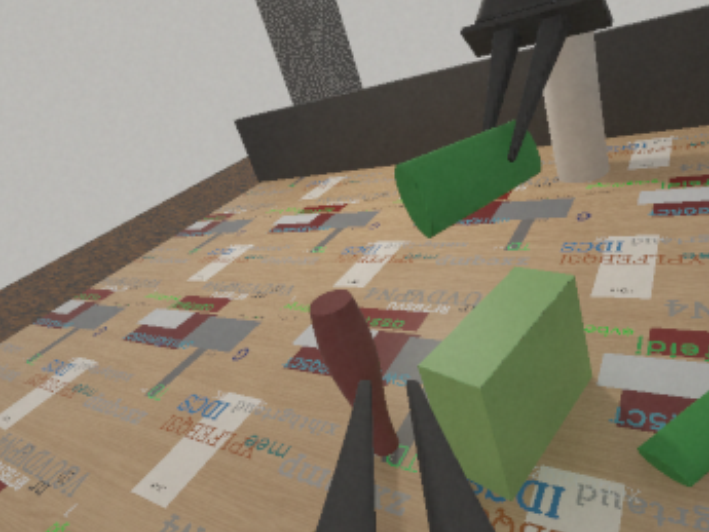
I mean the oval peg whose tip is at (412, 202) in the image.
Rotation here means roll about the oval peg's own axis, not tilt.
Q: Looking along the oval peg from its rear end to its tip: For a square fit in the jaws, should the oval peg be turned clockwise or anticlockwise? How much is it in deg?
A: 19° anticlockwise

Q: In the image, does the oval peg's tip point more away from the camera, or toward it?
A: Toward

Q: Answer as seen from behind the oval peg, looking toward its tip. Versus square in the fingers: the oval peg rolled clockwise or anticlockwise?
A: Clockwise

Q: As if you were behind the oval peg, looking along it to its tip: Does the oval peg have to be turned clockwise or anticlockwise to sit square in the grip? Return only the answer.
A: Anticlockwise
